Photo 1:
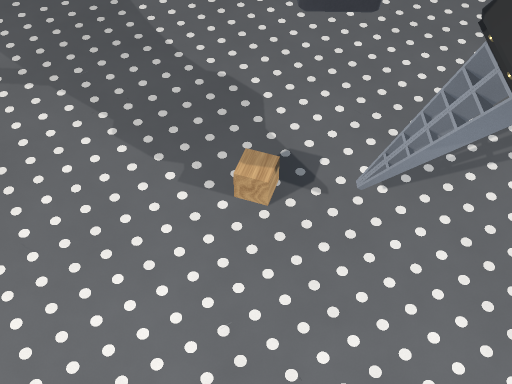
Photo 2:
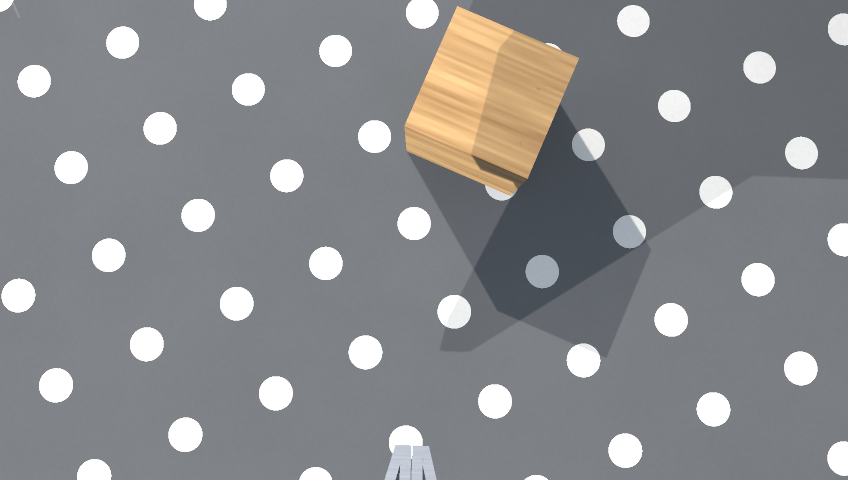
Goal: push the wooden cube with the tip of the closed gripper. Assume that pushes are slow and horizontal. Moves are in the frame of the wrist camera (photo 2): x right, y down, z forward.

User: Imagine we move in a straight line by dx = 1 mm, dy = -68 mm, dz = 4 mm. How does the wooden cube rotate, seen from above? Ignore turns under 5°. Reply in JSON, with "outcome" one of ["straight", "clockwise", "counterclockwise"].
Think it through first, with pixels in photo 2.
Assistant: The push goes from (411, 452) to (416, 123).
In photo 2, it goes mostly up.
The center of mass is at (485, 108).
The push's line passes left of the center of mass.
Pushing up, left of the center of mass, turns it clockwise.
Answer: {"outcome": "clockwise"}

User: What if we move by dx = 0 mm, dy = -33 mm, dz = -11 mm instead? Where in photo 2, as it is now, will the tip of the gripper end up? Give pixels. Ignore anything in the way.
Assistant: (410, 293)
